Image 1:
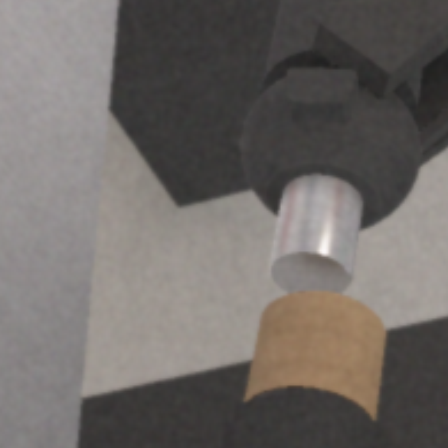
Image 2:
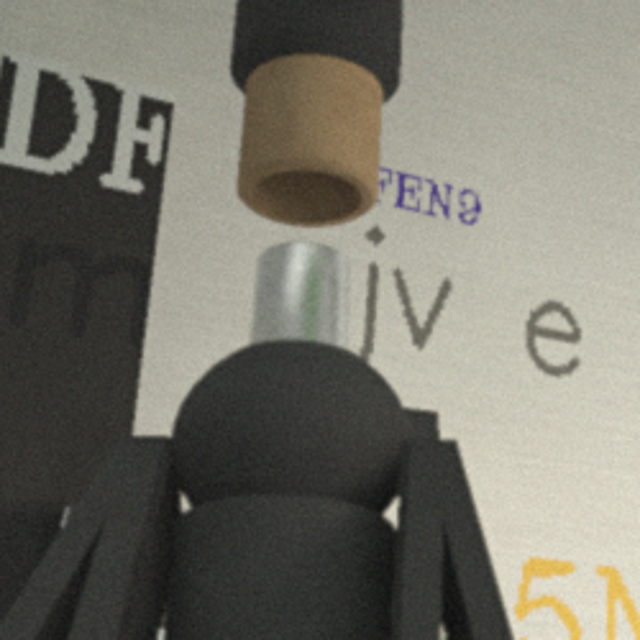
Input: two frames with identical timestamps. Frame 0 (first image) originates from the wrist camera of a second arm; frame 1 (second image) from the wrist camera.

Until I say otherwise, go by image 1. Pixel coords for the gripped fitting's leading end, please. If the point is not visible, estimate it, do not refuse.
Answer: [310, 276]
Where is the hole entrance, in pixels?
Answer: [323, 324]
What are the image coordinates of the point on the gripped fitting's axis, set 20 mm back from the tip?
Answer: [336, 116]
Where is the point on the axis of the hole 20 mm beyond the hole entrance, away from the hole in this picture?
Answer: [349, 157]
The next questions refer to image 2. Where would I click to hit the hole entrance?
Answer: [307, 197]
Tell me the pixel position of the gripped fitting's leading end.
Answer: [304, 262]
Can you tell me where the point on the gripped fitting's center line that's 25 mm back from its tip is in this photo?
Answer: [283, 575]
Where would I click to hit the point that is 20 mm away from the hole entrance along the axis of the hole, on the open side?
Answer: [290, 434]
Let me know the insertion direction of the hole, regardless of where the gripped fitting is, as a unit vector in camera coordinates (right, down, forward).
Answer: [0.00, -0.86, 0.51]
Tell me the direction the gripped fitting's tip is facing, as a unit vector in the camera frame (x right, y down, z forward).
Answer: [0.00, -0.86, 0.51]
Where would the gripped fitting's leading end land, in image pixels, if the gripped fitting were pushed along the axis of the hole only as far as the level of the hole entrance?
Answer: [308, 208]
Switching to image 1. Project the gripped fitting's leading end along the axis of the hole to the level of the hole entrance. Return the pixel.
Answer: [302, 320]
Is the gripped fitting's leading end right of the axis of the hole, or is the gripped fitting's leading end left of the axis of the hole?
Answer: left
